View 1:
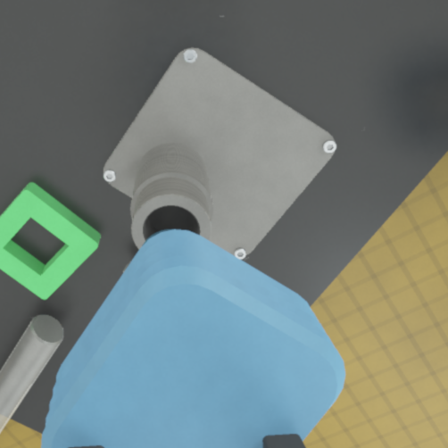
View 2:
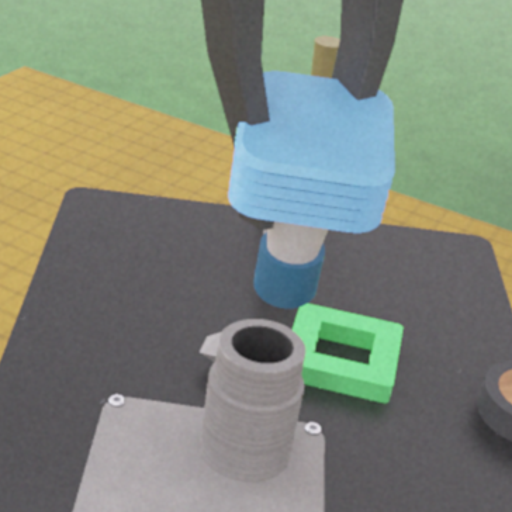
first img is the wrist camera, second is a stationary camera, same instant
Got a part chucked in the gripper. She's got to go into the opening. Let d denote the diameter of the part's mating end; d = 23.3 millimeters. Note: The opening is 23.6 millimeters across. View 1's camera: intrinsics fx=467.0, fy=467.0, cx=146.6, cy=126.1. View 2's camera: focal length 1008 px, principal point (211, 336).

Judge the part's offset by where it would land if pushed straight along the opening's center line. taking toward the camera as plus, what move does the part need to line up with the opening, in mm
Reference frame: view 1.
-8.0 mm
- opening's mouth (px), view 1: (171, 230)
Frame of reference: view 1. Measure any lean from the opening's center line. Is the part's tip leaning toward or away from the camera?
It's leaning away from the camera.
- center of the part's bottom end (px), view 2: (284, 287)
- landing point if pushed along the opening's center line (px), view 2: (272, 355)
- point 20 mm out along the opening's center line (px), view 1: (170, 257)
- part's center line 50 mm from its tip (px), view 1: (183, 348)
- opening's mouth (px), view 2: (262, 344)
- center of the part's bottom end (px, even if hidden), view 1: (170, 258)
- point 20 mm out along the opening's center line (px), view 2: (269, 302)
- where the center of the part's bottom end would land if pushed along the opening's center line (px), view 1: (171, 214)
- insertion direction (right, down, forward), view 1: [0.06, -0.32, 0.95]
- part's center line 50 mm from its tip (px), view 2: (306, 177)
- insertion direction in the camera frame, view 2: [-0.10, 0.80, 0.59]
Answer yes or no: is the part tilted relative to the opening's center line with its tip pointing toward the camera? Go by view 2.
no
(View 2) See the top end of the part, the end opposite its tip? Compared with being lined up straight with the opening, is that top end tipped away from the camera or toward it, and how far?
Toward the camera, 9 degrees.
